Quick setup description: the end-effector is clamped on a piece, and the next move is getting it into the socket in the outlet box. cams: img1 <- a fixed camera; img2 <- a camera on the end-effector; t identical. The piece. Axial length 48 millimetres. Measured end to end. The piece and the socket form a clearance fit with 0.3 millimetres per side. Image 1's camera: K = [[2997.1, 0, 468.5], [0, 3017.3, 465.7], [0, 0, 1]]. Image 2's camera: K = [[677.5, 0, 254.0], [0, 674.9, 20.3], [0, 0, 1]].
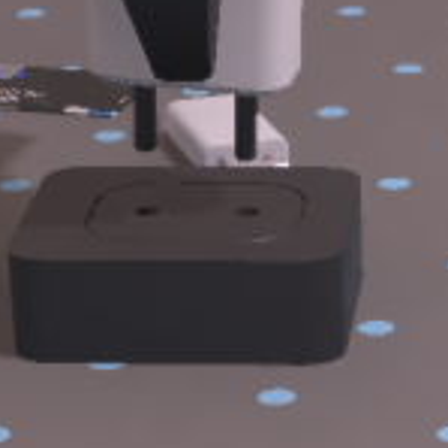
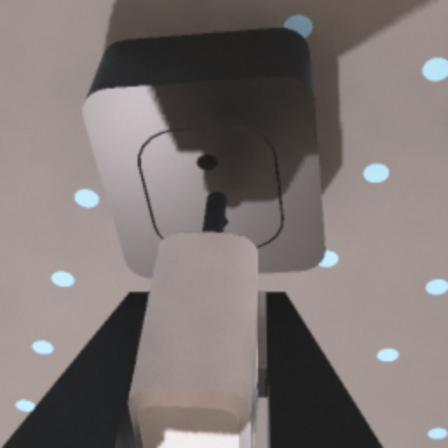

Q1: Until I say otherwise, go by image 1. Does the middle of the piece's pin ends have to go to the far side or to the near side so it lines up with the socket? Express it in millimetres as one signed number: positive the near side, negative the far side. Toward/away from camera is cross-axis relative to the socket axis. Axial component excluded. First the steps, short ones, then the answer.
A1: Image 1: tip at (195, 153), socket at (196, 211)
Image 2: tip at (218, 226), socket at (212, 193)
Let g be the gap along the axis, d the offset away from image 1's camera, and s the offset to the right in image 1
s ≈ 0.3 mm
In image 1 it looks 10.6 mm out along the axis: 0.94 g + 0.34 d = 10.6
In image 2 it looks 2.0 mm across the axis (right is positive): 0.94 d + 0.35 s = 2.0
Solving: g = 10.5 mm, d = 2.0 mm
Answer: +2.0
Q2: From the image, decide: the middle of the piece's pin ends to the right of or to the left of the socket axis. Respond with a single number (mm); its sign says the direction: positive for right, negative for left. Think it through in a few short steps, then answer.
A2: Tip at (195, 153), socket at (196, 211)
Gap along the axis ≈ 10.5 mm
Pushed straight in, it lands at (198, 207)
Its miss has a component of 1.5 px right
Scale that way ≈ 5.39 px/mm
Offset = 1.5 / 5.39 = 0.3 mm
Answer: +0.3
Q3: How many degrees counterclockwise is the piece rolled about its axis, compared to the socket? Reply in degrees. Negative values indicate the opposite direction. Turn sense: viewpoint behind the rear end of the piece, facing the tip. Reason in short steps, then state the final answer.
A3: Across its tip, its midline runs from (134, 147) to (256, 159)
Matched to the socket, that would run from (133, 150) to (257, 157)
So it's rolled about 6° clockwise
Answer: -6
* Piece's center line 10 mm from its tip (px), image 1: (195, 102)
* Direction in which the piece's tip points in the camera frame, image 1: [-0.04, 0.89, 0.45]
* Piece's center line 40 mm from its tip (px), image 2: (197, 412)
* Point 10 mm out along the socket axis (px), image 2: (209, 225)
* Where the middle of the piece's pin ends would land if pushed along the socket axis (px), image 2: (221, 192)
